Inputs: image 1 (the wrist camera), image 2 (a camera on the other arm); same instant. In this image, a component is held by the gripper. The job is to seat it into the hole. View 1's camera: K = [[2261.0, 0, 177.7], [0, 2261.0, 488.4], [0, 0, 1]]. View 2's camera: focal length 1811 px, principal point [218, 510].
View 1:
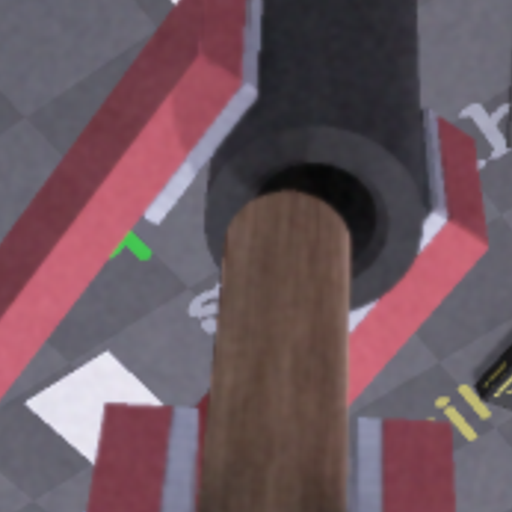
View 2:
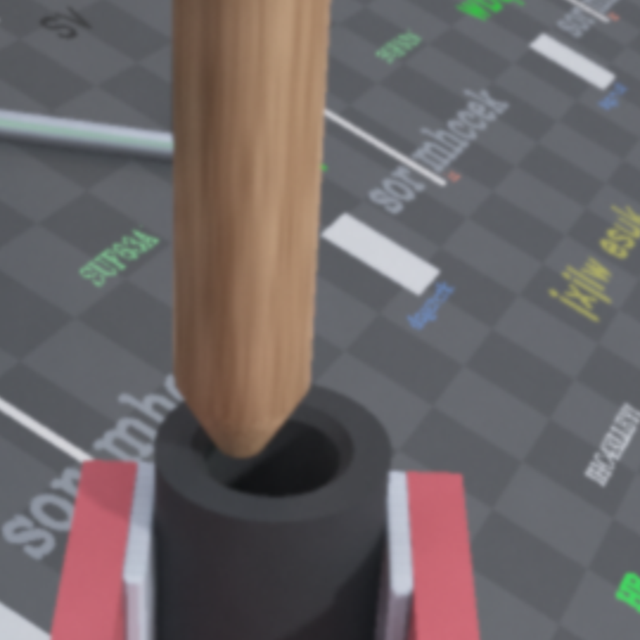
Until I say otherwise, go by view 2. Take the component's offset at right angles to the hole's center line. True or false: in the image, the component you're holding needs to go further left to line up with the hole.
False
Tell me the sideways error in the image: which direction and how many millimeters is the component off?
Left, 2 mm
